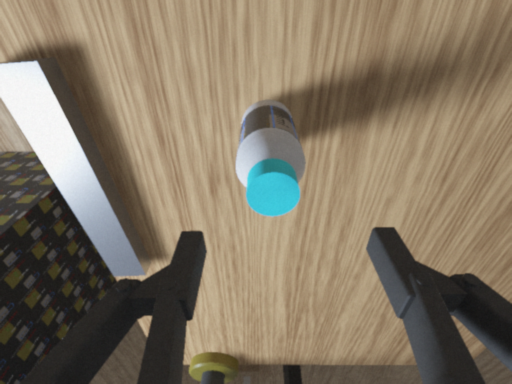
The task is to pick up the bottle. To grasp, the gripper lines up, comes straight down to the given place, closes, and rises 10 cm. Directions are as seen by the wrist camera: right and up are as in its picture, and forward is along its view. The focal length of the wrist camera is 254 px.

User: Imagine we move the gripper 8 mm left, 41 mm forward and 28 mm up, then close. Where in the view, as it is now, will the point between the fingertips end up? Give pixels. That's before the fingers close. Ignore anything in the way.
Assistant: [265, 180]

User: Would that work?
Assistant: Yes.

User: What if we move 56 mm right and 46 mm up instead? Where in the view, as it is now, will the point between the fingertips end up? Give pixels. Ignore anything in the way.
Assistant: [415, 132]

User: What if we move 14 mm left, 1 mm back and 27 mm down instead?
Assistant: [254, 302]

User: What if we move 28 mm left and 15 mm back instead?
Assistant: [216, 247]

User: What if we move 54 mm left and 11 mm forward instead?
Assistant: [169, 235]

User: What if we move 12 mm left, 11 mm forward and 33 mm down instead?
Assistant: [259, 305]

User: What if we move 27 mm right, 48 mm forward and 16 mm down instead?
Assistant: [320, 251]
